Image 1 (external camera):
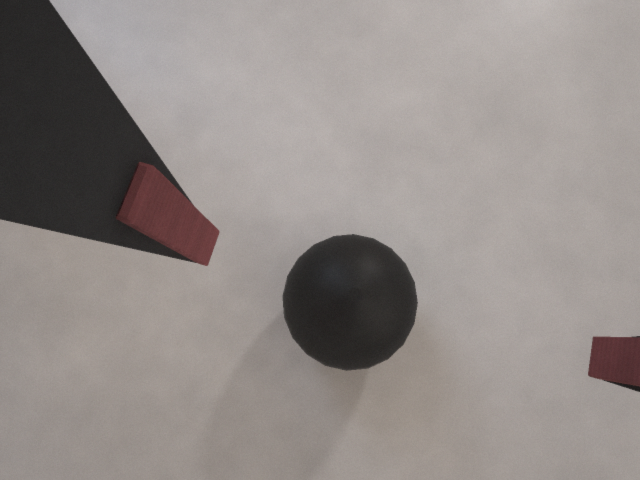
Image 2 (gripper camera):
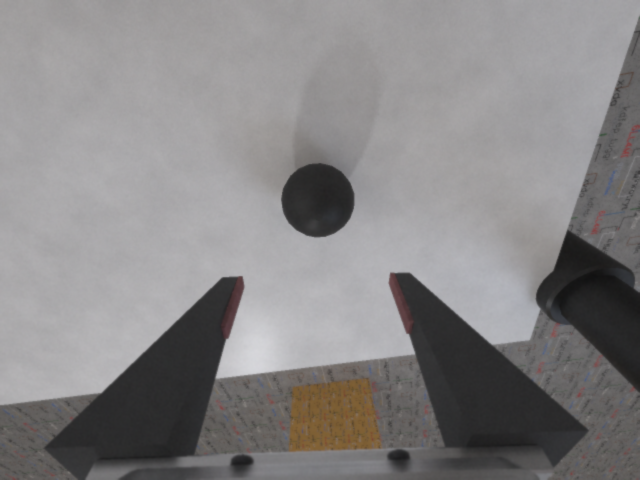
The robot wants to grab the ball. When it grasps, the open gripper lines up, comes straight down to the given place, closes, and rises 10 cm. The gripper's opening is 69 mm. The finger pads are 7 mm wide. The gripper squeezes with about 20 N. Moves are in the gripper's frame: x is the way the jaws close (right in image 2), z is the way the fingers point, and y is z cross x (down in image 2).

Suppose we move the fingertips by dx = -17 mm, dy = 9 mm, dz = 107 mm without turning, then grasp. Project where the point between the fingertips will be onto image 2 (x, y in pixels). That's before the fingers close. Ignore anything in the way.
[294, 204]

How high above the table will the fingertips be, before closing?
32 mm

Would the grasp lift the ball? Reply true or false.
false
